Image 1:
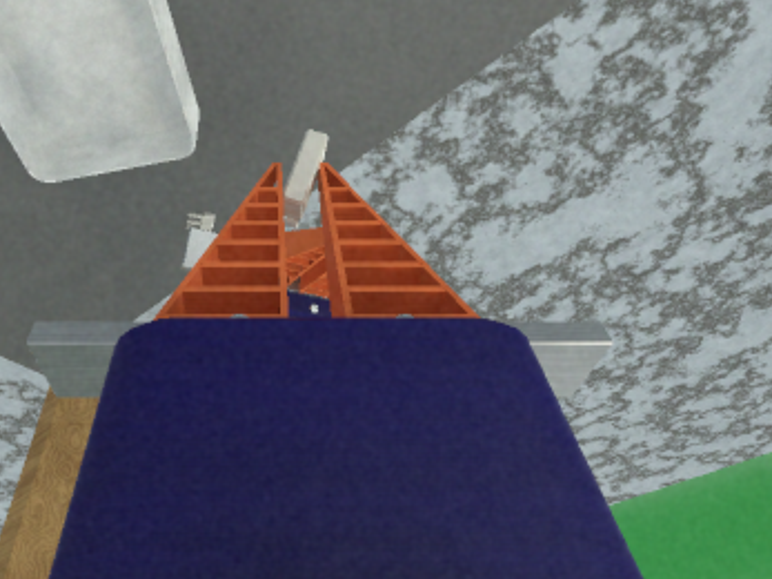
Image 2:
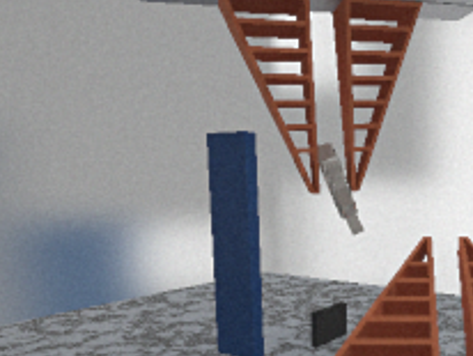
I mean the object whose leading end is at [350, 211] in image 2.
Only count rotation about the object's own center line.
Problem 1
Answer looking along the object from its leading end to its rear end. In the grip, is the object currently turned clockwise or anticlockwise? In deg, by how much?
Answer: 20.1° anticlockwise
